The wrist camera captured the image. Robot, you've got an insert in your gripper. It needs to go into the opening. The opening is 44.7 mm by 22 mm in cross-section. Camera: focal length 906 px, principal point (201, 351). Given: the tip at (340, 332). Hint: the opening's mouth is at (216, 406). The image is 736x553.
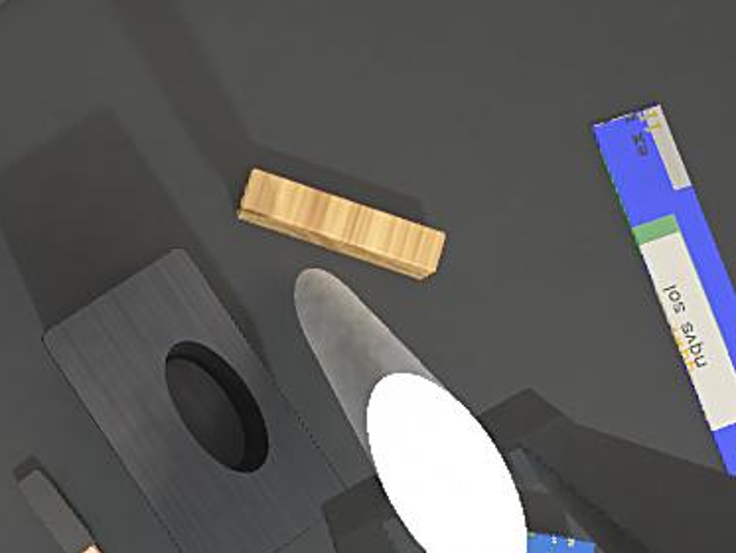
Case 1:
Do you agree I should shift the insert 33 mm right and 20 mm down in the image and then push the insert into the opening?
No. That move goes the wrong way. Tilt the insert's tail end 4 deg right and 19 deg up in the image, pivoting on its tip. Move the insert 33 mm left and 20 mm down in the image. Then slide it straight in.
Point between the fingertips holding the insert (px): (433, 463)
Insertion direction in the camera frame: [-0.08, 0.10, 0.99]
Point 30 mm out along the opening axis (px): (227, 401)
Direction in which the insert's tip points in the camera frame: [0.00, -0.23, 0.97]

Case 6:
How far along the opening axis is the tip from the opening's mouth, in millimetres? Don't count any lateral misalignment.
Unclear when looking along the axis: about 4 to 32 mm. A look from the side would settle it.
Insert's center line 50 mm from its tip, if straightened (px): (392, 304)
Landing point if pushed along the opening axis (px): (324, 340)
